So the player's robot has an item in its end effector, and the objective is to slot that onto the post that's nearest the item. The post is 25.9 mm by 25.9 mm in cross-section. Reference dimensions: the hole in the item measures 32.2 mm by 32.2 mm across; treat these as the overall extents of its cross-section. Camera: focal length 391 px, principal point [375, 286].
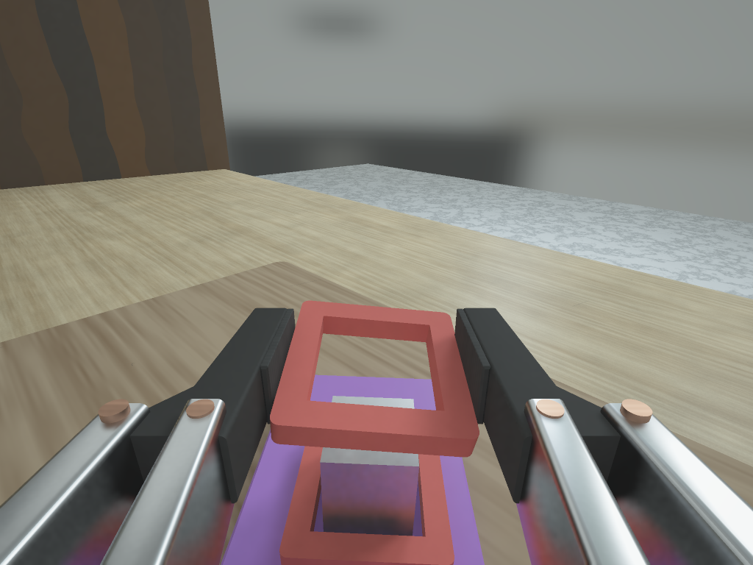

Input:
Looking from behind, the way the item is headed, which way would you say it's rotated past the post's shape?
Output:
Counterclockwise.

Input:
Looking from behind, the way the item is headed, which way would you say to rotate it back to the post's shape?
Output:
Clockwise.

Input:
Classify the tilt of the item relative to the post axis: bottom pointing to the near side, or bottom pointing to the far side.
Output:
far side

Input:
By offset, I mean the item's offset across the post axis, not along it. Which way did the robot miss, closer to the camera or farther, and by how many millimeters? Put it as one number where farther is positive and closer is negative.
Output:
+2 mm

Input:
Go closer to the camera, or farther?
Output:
Closer.

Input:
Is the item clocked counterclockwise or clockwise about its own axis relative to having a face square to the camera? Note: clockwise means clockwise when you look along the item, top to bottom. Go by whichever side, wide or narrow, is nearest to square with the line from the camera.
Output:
counterclockwise

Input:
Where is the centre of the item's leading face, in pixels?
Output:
[374, 375]

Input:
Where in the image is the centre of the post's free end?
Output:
[371, 427]

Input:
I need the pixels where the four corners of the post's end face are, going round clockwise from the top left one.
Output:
[332, 395], [413, 399], [419, 466], [320, 462]

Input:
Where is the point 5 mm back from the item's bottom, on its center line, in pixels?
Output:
[375, 362]

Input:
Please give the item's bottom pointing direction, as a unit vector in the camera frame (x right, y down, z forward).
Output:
[-0.10, 0.84, 0.54]

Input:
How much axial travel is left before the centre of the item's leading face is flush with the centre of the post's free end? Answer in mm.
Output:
17 mm

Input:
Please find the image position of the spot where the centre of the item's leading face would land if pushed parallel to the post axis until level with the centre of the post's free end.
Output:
[372, 423]

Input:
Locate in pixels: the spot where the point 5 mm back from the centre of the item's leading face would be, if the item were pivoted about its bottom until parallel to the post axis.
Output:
[374, 360]

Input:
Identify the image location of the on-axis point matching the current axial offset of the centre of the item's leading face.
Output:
[372, 379]

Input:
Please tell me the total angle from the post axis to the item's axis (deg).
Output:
9
